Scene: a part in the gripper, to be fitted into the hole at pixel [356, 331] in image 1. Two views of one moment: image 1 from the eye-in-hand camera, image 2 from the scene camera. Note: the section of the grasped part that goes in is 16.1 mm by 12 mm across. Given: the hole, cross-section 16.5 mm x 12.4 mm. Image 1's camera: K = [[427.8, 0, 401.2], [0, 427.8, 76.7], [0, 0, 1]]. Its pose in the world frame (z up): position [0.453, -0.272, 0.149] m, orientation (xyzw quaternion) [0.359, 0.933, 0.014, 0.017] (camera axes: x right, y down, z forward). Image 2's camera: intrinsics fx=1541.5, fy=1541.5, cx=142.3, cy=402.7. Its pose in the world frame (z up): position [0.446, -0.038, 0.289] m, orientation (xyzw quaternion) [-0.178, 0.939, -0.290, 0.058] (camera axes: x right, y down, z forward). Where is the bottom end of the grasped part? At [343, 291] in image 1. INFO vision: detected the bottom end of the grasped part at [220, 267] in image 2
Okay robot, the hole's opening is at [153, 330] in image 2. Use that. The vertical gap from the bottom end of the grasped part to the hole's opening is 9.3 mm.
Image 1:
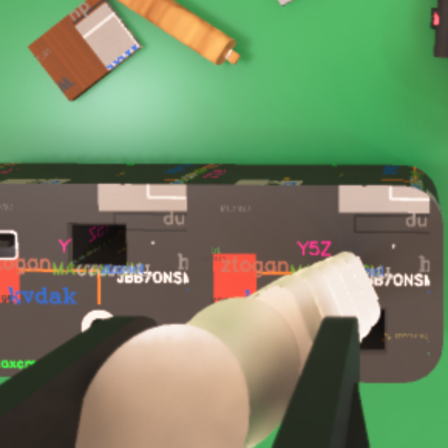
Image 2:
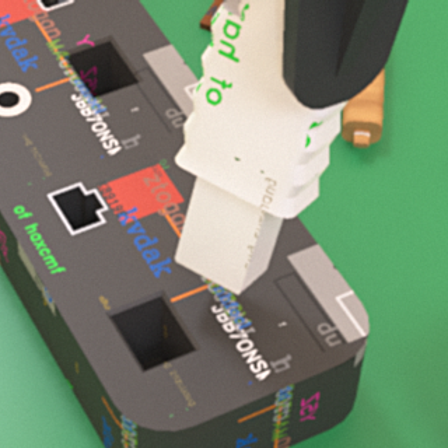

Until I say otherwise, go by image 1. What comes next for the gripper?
Tilt the part's tail end 12° right and 16° farther from the camera, pivoting on its leading end. Turn it 30° clockwise, as seen from its tail end. Move the part 6 mm right and 16 mm farther from the camera. Then slide it straight in.

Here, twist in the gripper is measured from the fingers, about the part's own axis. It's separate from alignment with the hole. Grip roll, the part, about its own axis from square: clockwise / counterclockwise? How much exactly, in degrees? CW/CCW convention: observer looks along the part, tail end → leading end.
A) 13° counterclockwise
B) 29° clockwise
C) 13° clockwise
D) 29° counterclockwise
D

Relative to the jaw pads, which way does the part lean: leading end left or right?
Right
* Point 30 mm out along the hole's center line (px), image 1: [339, 414]
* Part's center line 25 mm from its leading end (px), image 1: [310, 314]
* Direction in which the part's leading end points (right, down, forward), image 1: [0.16, 0.27, 0.95]
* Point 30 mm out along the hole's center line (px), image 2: [152, 238]
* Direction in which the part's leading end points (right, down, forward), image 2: [-0.21, 0.75, 0.63]
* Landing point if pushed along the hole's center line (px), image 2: [218, 294]
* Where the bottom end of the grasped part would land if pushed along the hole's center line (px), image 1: [348, 274]
